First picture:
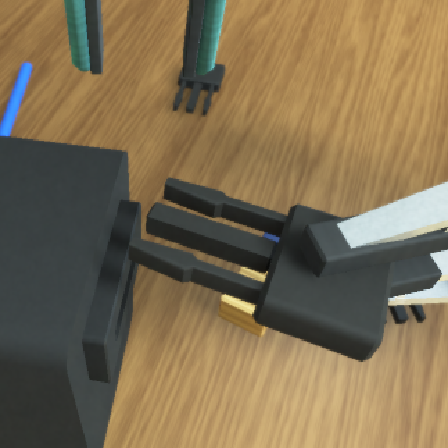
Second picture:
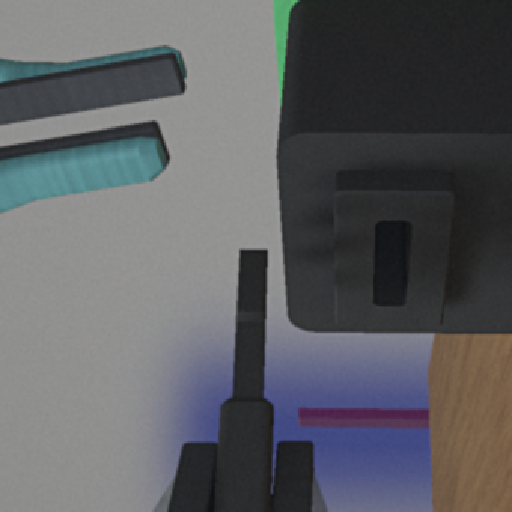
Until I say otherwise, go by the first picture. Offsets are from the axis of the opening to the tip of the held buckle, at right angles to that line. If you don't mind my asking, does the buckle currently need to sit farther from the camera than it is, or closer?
farther

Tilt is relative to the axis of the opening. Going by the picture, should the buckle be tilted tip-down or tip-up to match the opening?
tip-down

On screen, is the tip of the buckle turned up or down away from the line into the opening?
up

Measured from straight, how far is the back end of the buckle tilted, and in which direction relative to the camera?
6°, toward the camera

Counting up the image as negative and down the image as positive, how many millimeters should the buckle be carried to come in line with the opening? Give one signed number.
+15.1 mm
